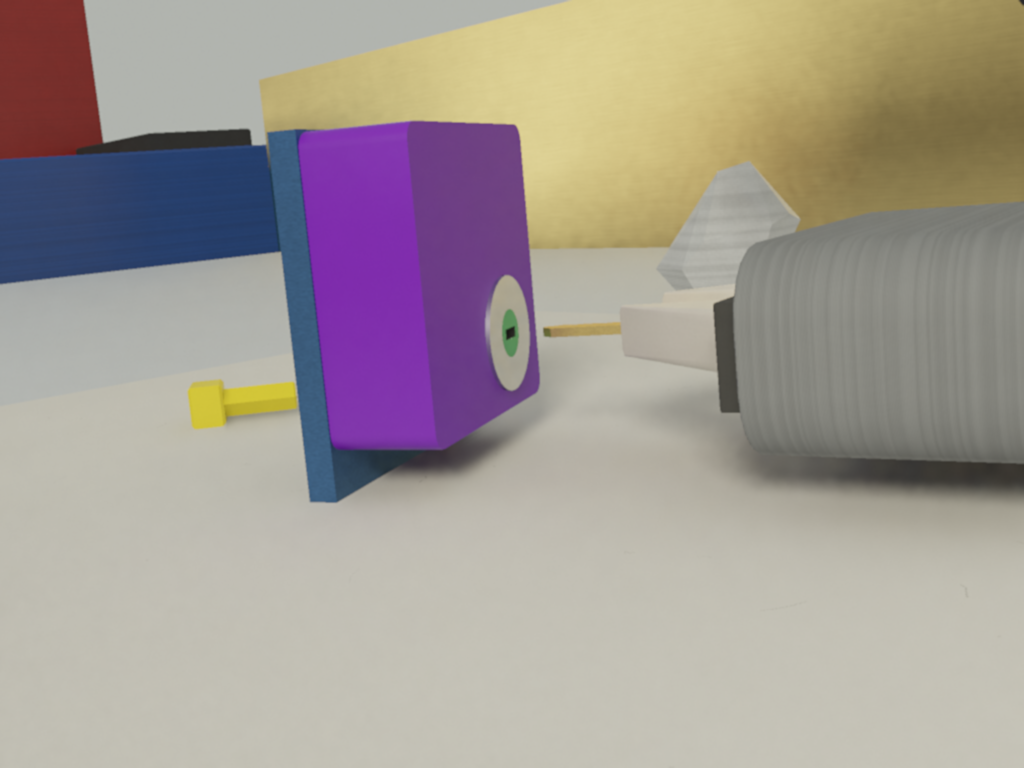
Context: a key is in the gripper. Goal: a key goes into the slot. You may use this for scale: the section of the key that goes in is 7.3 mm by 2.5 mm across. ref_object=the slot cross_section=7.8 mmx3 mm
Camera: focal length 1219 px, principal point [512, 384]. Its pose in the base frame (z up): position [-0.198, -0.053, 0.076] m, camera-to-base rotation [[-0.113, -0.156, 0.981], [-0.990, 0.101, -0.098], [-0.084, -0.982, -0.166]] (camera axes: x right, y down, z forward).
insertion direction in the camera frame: [-0.94, 0.02, 0.34]
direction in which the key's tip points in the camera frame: [-0.94, 0.03, 0.34]
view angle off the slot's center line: 70°
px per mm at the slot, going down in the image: 3.6

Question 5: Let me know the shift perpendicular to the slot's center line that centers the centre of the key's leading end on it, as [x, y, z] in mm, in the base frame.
[0.2, -0.1, -0.1]
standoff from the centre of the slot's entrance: 10 mm
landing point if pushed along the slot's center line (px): [510, 332]

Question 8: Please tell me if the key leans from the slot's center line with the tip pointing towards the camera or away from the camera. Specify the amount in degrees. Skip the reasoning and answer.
0°
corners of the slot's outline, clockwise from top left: [505, 329], [514, 325], [515, 336], [506, 340]
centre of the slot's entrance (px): [510, 333]

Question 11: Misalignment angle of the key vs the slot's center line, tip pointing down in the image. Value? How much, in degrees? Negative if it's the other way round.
0
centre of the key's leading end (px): [544, 331]
